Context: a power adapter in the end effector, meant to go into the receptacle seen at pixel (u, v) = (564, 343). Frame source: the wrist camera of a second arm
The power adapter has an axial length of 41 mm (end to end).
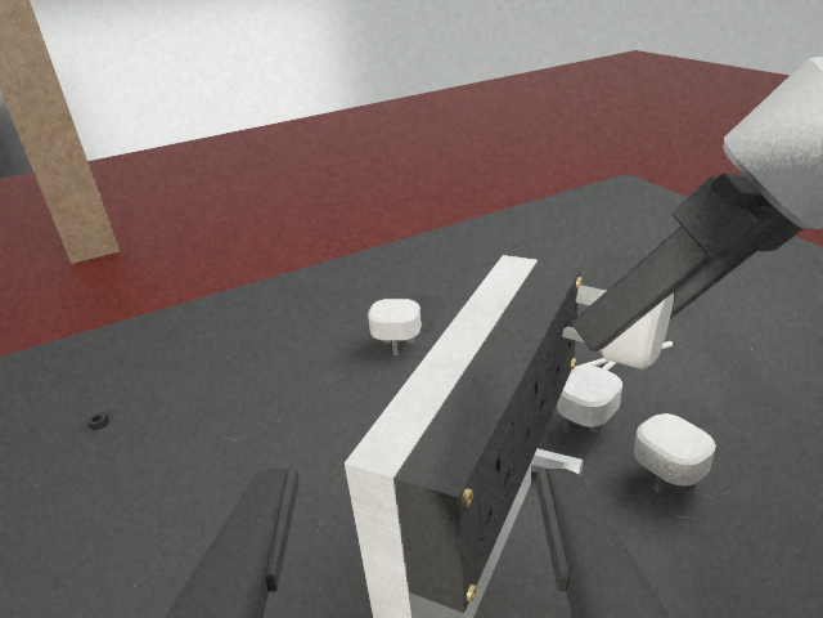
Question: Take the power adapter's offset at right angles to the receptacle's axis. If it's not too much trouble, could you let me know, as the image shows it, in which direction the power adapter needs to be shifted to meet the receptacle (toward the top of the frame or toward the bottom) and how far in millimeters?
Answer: Toward the bottom of the frame, 18 mm
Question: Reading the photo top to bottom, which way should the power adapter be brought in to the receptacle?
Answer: Toward the bottom
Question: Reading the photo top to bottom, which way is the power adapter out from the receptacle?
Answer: Toward the top
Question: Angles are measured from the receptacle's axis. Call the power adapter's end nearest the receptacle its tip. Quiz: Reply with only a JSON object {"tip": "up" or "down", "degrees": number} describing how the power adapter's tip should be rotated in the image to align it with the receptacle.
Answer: {"tip": "down", "degrees": 4}
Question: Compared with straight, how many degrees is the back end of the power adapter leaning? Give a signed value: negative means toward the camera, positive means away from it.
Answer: -4°
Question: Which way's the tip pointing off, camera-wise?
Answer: Away from the camera.
